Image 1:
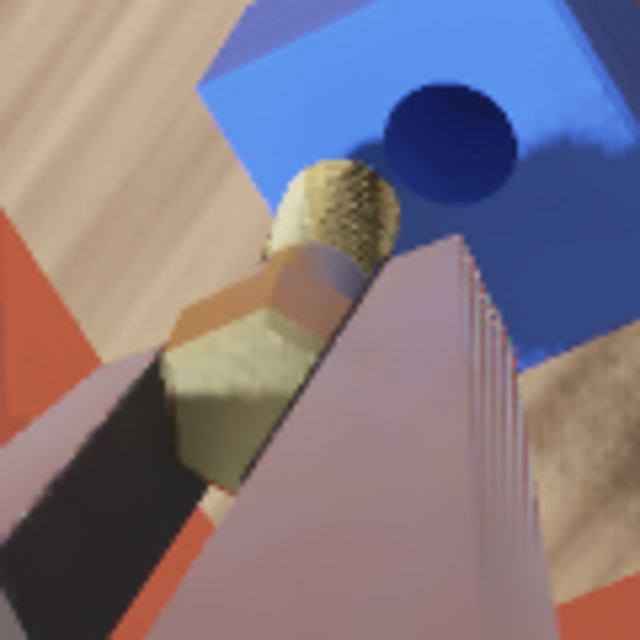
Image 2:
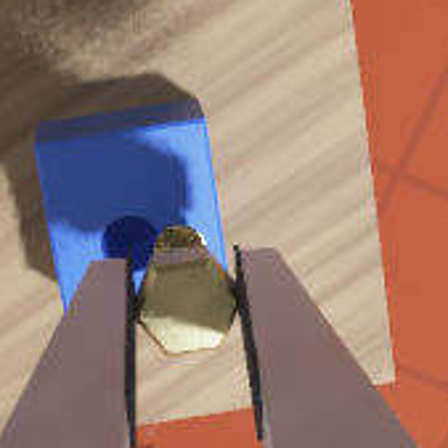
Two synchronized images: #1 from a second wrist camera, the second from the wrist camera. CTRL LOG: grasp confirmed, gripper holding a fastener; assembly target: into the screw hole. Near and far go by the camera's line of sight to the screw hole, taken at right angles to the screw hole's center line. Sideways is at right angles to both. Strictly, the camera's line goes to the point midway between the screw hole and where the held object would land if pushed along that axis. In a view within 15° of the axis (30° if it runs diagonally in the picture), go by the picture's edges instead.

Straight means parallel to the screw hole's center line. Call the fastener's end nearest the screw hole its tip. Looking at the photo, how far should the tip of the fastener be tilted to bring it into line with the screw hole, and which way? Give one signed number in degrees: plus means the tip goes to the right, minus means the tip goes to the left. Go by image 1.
2.0°
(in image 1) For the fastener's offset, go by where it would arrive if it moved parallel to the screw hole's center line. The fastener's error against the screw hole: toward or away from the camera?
Away
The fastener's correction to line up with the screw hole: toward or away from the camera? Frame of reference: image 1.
Toward
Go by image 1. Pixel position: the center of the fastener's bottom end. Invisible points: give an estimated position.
(343,208)
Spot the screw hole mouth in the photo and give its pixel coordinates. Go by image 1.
(449,144)
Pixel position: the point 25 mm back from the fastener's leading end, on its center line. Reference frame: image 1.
(281,389)
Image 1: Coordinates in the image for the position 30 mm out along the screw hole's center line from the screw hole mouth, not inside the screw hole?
(375,350)
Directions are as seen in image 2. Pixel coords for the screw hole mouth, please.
(130,244)
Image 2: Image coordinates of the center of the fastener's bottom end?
(180,249)
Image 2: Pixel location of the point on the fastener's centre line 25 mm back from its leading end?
(186,300)
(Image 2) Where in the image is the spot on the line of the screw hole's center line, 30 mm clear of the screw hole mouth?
(136,309)
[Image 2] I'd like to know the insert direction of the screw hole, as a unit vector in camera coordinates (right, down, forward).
[-0.09, -0.19, 0.98]
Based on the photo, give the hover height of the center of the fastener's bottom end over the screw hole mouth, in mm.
4.7 mm
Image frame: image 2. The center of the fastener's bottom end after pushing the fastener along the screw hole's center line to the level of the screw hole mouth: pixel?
(178,240)
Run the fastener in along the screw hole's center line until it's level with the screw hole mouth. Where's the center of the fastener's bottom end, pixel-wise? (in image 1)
(355,180)
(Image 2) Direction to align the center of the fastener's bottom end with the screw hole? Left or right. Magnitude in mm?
left, 7.3 mm
